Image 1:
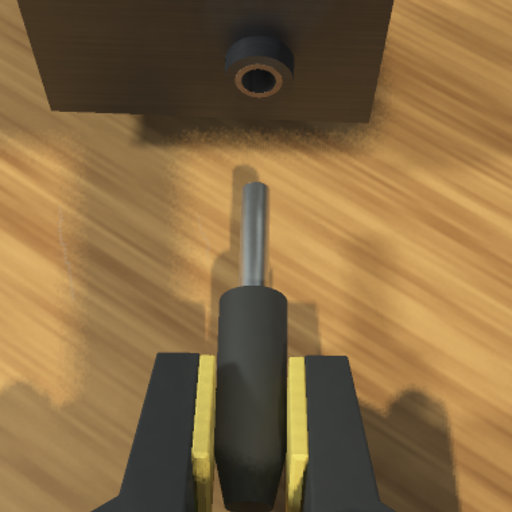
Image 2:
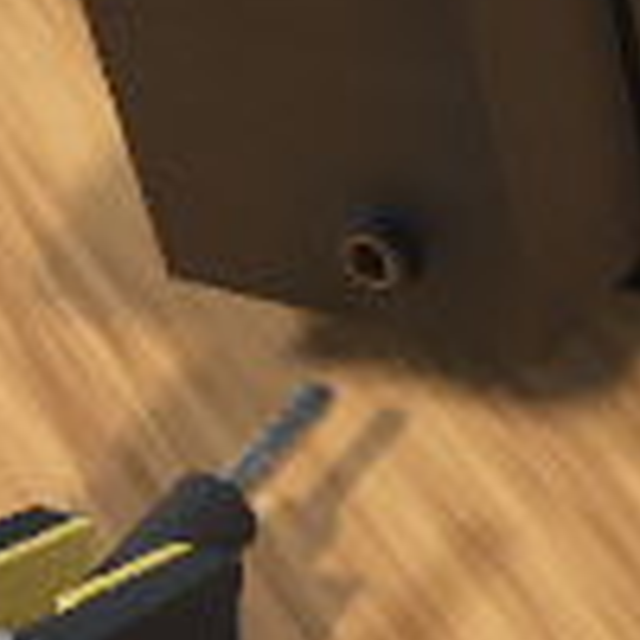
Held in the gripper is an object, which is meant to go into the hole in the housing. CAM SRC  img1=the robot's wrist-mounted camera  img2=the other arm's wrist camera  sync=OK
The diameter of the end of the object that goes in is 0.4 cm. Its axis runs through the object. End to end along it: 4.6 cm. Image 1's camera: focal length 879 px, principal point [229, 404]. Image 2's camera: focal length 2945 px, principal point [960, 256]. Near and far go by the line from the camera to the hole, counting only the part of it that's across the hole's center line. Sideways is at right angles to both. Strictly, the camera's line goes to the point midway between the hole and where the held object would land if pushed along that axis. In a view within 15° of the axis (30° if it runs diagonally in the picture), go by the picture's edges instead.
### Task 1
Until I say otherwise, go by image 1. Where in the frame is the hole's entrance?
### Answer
[258, 81]
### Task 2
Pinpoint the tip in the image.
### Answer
[255, 187]
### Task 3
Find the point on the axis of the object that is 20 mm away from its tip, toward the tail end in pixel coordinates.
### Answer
[253, 316]
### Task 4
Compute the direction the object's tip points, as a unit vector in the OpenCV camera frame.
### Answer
[0.03, -0.93, 0.37]
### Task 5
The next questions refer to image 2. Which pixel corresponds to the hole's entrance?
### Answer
[368, 262]
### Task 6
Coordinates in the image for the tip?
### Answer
[323, 394]
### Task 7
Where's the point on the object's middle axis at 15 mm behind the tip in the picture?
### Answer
[235, 489]
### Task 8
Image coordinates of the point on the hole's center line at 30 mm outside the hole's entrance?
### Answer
[185, 451]
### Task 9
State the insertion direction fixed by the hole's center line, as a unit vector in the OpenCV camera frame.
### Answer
[0.42, -0.58, 0.70]
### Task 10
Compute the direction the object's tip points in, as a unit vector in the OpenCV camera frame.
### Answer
[0.39, -0.56, 0.73]
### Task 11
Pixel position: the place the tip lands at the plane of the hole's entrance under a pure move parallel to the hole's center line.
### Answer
[387, 325]
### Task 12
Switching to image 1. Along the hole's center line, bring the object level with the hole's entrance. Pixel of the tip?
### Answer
[259, 120]
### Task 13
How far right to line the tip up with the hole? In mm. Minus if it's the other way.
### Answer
-0.4
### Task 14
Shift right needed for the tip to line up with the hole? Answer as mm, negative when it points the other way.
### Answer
-0.4
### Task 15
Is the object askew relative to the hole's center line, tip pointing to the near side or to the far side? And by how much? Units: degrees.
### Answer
far side, 1 deg
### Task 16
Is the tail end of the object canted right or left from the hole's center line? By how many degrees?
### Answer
right, 2 deg
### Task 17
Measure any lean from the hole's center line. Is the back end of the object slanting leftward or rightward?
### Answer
It slants rightward.
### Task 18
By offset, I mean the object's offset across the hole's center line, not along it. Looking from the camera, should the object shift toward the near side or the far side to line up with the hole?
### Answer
Near side
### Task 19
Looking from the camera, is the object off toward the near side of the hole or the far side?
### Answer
Far side
